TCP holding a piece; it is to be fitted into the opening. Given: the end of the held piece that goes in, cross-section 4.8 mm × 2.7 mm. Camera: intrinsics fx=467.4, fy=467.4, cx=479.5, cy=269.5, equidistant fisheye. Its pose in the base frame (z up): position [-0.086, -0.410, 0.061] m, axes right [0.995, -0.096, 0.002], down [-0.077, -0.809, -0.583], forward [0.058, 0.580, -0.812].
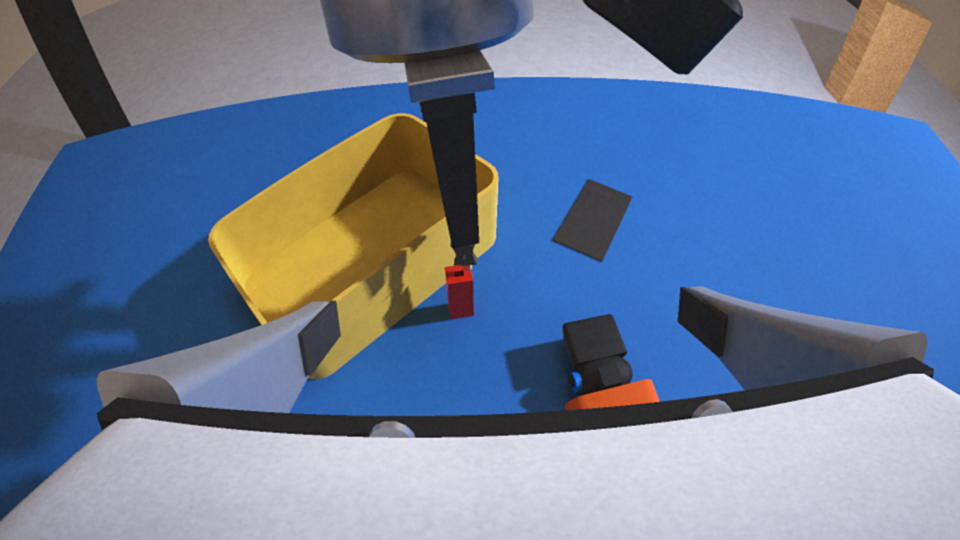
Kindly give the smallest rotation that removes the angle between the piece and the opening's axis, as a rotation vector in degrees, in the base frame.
[8, 4, 0]
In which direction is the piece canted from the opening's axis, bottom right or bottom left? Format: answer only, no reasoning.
right
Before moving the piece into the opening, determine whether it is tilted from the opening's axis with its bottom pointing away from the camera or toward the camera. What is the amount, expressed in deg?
toward, 8 deg
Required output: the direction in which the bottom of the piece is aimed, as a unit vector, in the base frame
[0.07, -0.14, -0.99]
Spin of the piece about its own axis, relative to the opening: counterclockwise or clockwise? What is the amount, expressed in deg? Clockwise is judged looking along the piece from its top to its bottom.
Hard to tell from this view: somewhere between 17 deg clockwise and 13 deg counterclockwise. I'd look again from closer, or from another side.
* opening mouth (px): [458, 273]
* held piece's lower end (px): [467, 269]
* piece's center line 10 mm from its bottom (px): [464, 254]
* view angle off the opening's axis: 35 deg
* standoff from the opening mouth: 2.7 mm
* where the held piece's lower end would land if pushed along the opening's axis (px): [467, 272]
